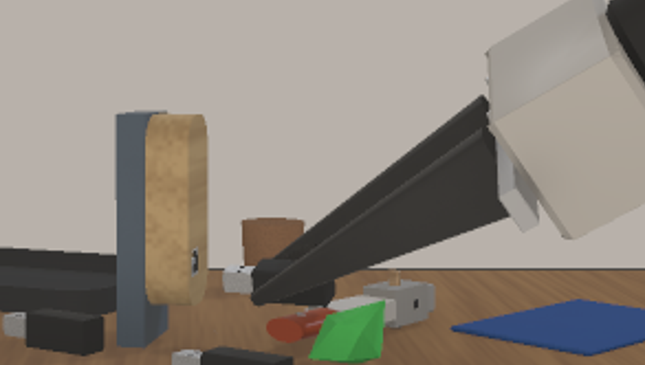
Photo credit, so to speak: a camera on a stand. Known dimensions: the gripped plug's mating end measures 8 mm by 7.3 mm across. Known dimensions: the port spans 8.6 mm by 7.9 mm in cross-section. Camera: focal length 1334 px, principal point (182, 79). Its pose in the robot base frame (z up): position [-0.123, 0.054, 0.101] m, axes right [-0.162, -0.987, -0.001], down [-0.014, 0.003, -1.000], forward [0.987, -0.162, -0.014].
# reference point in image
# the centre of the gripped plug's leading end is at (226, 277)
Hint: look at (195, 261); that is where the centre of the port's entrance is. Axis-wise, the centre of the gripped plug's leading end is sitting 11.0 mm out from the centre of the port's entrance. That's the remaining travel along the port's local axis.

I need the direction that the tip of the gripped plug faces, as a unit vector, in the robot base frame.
[0.57, 0.82, 0.00]
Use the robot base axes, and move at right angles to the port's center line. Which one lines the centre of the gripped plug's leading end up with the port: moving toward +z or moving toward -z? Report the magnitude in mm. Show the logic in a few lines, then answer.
Move toward the bottom of the picture ≈ -5.2 mm, along [-0.15, 0.06, -0.99]
Move away from the viewer ≈ -3.8 mm, along [0.91, -0.39, -0.16]
z: -5.2 × -0.99 + -3.8 × -0.16 = 5.8 mm
Answer: +z, 5.8 mm
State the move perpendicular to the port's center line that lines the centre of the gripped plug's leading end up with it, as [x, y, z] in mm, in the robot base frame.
[-2.7, 1.2, 5.7]
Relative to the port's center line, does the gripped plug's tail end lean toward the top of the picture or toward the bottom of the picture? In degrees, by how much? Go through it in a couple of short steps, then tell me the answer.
Tip at (226, 277)
30 mm back along its center line: (306, 283)
If it were straight, that would be at (310, 280)
The difference has a component of 2.7 px toward the bottom of the picture
At about 2.9 px/mm, that's 2.7 / 2.9 = 0.9 mm
Its tail end leans asin(0.9 / 30) = 2° that way, so its tip points toward the top of the picture
Answer: down, 2°
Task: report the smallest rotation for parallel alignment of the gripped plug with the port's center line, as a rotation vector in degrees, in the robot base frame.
[0, 0, 12]
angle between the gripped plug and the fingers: 31°
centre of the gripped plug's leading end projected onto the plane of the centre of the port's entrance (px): (196, 276)
